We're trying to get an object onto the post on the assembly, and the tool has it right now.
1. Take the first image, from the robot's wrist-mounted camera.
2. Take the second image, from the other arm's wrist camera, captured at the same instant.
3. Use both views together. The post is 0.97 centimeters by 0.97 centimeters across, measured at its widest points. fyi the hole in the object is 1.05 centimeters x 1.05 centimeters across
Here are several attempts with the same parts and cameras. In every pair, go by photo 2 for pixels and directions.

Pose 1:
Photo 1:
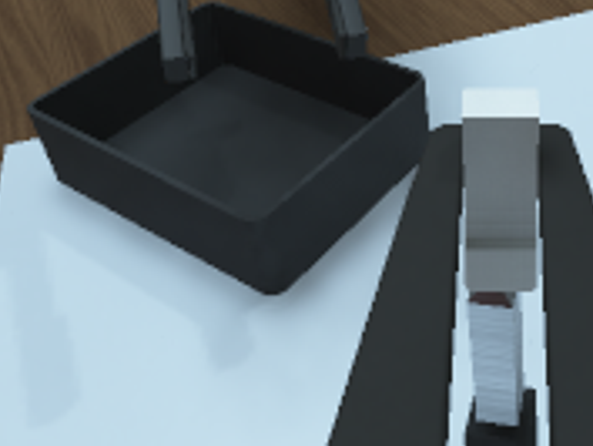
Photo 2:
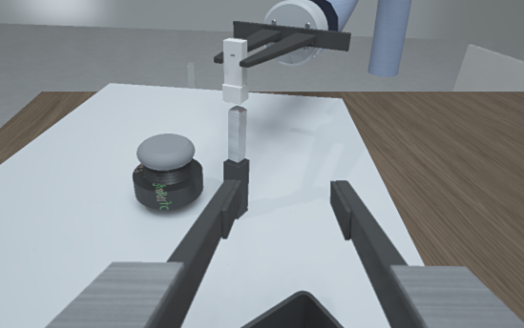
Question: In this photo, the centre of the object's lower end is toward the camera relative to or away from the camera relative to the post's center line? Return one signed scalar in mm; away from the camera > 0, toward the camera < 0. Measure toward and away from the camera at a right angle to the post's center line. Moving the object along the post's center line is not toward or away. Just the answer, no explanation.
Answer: 1
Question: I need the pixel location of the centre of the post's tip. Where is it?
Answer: [237, 107]
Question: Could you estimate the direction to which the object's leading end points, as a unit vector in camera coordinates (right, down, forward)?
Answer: [-0.04, 0.88, 0.47]
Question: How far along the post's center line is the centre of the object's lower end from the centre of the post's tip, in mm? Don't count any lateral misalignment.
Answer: 5 mm

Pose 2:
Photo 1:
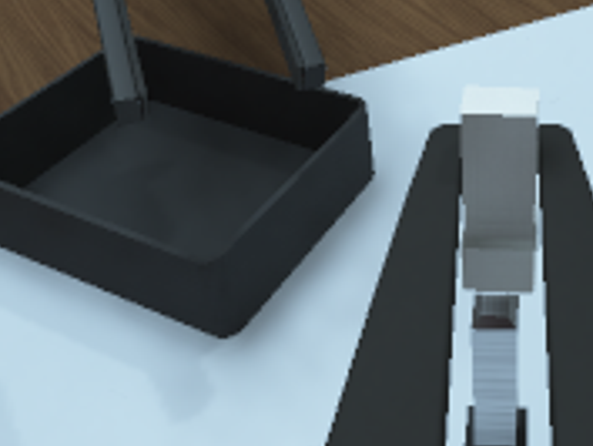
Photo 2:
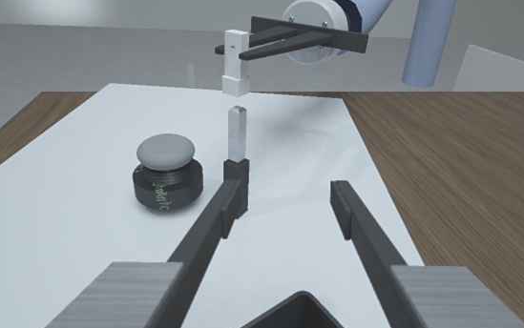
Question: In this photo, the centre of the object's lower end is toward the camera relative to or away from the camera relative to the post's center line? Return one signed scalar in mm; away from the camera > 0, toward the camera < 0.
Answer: 0
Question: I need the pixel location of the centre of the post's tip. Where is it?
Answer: [237, 107]
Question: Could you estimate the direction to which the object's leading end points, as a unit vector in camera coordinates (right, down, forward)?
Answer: [-0.07, 0.87, 0.48]
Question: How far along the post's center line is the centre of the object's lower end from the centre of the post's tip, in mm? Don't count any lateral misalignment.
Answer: 11 mm

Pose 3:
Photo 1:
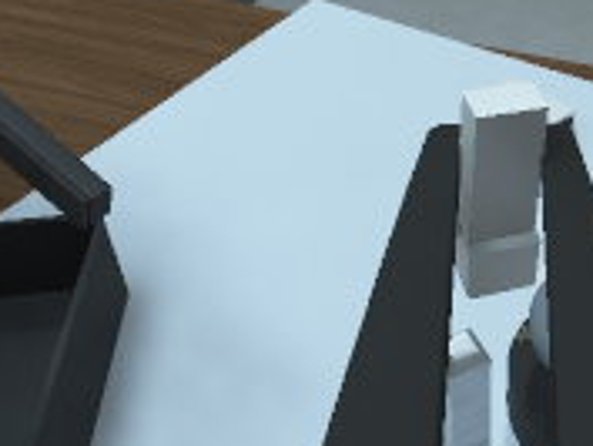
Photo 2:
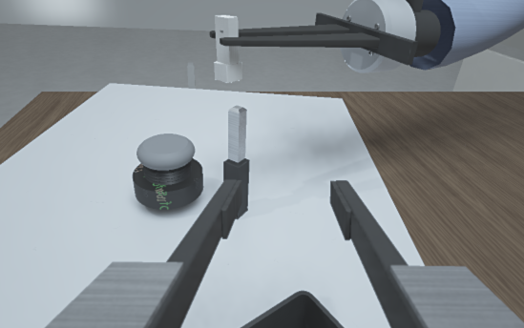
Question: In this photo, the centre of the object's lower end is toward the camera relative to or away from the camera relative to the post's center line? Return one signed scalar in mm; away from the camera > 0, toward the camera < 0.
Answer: 4
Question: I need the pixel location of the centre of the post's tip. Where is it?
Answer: [237, 107]
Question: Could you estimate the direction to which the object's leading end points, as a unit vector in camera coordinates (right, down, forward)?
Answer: [-0.02, 0.89, 0.46]
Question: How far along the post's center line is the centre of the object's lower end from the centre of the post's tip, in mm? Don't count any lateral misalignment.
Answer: 19 mm

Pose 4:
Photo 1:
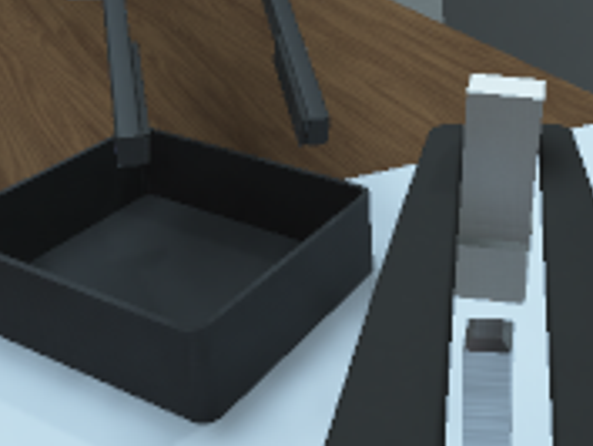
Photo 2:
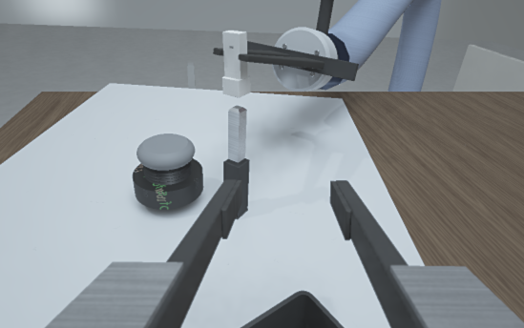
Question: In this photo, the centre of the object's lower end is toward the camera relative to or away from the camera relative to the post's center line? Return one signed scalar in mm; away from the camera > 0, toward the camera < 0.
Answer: -1
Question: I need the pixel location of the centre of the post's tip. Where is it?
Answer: [237, 107]
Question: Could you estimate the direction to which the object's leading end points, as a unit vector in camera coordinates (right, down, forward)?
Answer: [-0.02, 0.89, 0.46]
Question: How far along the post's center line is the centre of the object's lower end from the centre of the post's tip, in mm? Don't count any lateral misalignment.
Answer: 11 mm

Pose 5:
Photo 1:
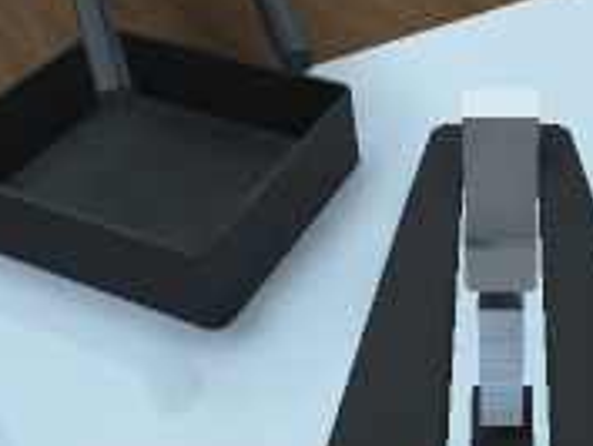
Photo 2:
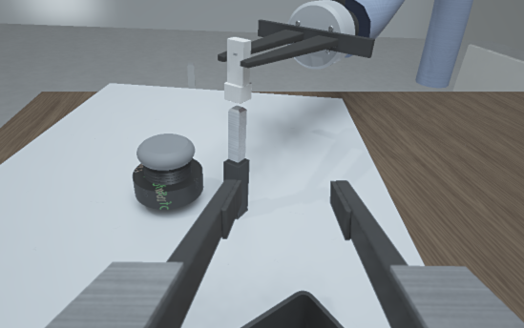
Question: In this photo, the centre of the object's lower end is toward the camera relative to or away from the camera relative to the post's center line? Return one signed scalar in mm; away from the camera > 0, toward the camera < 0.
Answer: 0
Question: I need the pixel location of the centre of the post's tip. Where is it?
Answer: [237, 107]
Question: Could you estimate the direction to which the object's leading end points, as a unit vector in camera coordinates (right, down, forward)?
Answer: [-0.07, 0.87, 0.48]
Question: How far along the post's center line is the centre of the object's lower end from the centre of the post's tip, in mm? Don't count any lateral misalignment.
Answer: 6 mm
